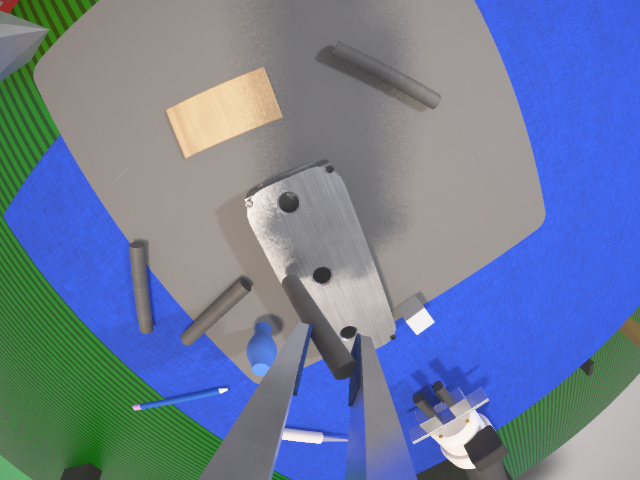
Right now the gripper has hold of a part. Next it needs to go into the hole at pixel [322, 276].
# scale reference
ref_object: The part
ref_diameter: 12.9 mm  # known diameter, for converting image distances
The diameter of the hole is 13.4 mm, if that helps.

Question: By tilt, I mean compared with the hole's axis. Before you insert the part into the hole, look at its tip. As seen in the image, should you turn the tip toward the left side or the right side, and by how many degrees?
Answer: The right side, 15 degrees
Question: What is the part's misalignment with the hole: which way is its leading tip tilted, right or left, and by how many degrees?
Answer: Left, 15 degrees
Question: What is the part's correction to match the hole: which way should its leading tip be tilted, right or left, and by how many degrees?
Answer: Right, 15 degrees
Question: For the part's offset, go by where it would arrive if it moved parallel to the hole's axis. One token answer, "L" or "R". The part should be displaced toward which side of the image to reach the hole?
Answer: R
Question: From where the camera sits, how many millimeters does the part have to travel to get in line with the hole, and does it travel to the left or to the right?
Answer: 22.3 mm, to the right
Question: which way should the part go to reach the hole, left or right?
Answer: right
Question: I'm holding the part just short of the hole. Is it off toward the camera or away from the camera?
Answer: It's off toward the camera.
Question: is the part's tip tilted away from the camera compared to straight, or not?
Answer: no
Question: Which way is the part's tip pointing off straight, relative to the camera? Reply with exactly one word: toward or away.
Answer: toward
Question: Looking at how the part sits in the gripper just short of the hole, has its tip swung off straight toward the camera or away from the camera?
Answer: Its tip has swung 7° toward the camera.
